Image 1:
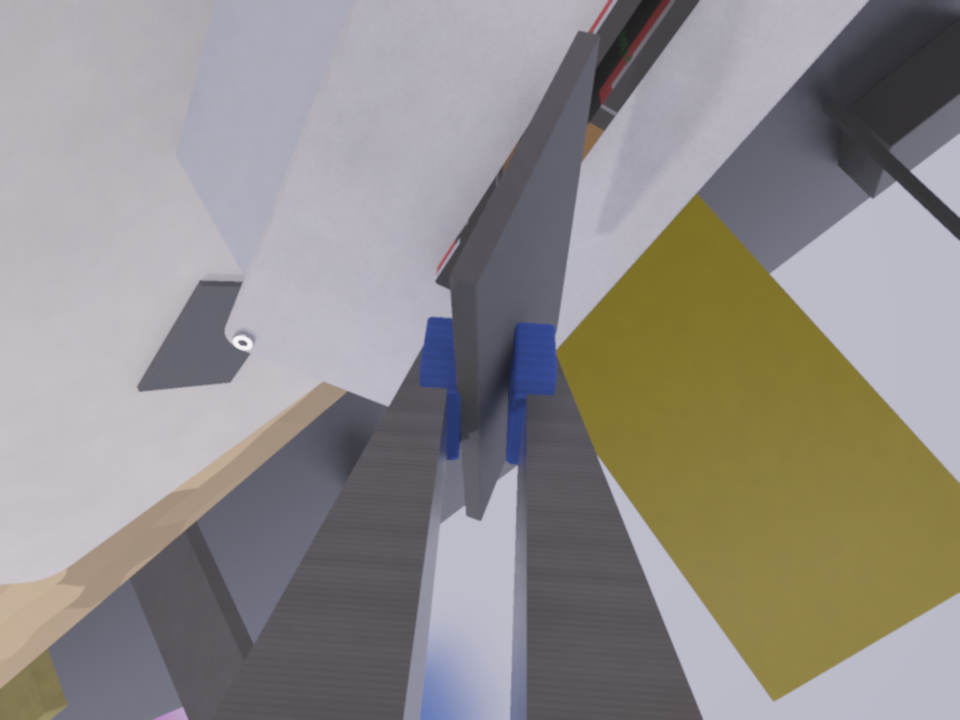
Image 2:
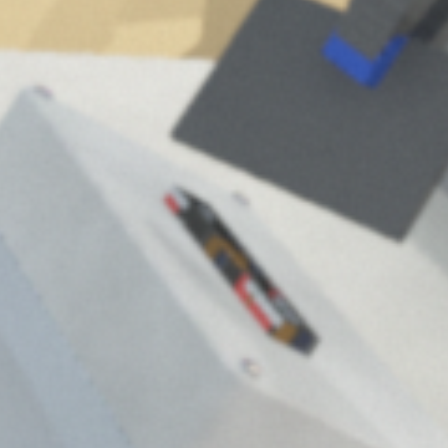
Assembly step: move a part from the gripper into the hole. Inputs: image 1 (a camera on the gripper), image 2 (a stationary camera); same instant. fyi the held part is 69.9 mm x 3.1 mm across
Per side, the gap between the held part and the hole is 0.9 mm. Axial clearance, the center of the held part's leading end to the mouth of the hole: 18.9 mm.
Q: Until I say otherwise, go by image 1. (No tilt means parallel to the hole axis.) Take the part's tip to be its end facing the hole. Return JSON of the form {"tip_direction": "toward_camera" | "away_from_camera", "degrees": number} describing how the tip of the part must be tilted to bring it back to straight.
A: {"tip_direction": "away_from_camera", "degrees": 10}
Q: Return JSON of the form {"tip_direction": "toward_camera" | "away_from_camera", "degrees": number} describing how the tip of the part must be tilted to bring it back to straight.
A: {"tip_direction": "away_from_camera", "degrees": 10}
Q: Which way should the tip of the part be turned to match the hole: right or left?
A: Left
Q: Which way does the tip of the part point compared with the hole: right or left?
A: Right
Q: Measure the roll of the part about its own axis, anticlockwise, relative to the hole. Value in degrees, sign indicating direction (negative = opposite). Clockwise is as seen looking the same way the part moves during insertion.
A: 26
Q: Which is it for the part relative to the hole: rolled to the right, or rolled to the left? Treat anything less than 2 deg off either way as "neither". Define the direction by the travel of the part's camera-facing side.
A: Left
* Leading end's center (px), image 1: x=565, y=214
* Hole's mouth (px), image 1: x=547, y=160
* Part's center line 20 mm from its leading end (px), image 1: x=529, y=297
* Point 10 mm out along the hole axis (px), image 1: x=548, y=187
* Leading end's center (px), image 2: x=280, y=188
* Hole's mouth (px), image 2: x=243, y=257
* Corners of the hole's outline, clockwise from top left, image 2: x=187, y=194, x=202, y=202, x=304, y=327, x=288, y=319
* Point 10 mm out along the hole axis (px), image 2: x=266, y=222
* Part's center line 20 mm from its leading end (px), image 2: x=325, y=118
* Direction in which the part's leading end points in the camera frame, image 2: [-0.52, 0.78, -0.34]
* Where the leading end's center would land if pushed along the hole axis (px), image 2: x=237, y=255
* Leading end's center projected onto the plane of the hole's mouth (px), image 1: x=562, y=161
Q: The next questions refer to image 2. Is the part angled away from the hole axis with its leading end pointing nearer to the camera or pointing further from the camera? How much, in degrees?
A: Nearer, 22 deg
